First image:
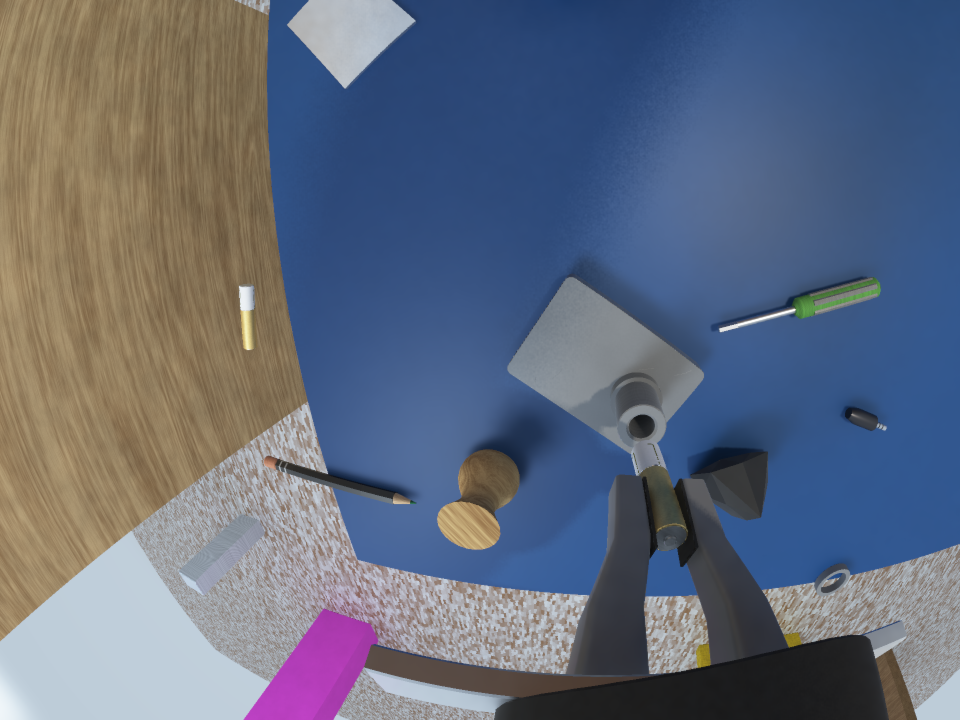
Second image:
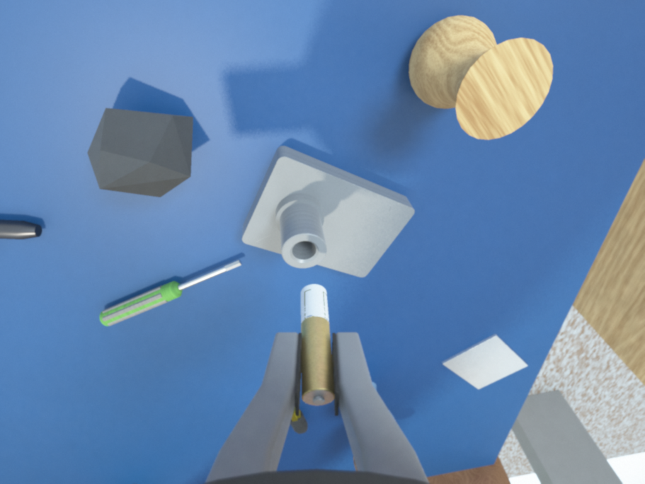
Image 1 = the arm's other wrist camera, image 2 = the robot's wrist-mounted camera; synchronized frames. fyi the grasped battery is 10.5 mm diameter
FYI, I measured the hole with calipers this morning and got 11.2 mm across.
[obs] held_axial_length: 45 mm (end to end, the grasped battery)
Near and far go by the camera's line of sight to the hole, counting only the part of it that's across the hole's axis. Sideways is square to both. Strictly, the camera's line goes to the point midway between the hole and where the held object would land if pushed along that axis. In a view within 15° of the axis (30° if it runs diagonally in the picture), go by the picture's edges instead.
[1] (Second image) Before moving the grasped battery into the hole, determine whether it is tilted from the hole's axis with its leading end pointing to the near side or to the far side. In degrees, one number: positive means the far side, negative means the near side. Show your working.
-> If it were straight, the grasped battery would be seen about 48° from end-on
It's seen about 47° from end-on
Its back end leans 48 - 47 = 1° to the near side, so its leading end points to the far side
Final answer: 1

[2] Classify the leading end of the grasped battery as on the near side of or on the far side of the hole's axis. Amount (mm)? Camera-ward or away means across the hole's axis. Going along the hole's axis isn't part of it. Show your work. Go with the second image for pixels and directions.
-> The second image: leading end at (313, 292), hole at (304, 252)
The first image: leading end at (645, 451), hole at (642, 427)
Let g be the gap along the axis, d the offset away from the second image's camera, and s the offset to the right in the second image
s ≈ 1.4 mm
In the second image it looks 16.9 mm out along the axis: 0.66 g + 0.76 d - 0.01 s = 16.9
In the first image it looks 8.7 mm out along the axis: 0.49 g - 0.83 d - 0.28 s = 8.7
Solving: g = 22.8 mm, d = 2.5 mm
Final answer: Far side, 2.5 mm

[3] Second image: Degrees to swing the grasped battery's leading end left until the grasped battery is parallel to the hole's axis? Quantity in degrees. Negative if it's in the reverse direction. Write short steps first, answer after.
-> Leading end at (313, 292)
30 mm back along its center line: (316, 357)
If it were straight, that would be at (323, 357)
The difference has a component of 6.5 px left
At about 2.93 px/mm, that's 6.5 / 2.93 = 2.2 mm
Its back end leans asin(2.2 / 30) = 4° that way, so its leading end points right
Final answer: 4
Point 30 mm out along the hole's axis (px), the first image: (649, 468)
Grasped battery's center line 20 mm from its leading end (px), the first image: (655, 485)
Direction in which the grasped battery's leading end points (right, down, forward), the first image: [0.19, -0.34, 0.92]
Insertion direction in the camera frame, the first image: [0.26, -0.32, 0.91]
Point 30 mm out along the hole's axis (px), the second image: (311, 302)
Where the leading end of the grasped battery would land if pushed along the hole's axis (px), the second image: (308, 255)
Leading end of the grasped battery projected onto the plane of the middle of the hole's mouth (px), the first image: (639, 422)
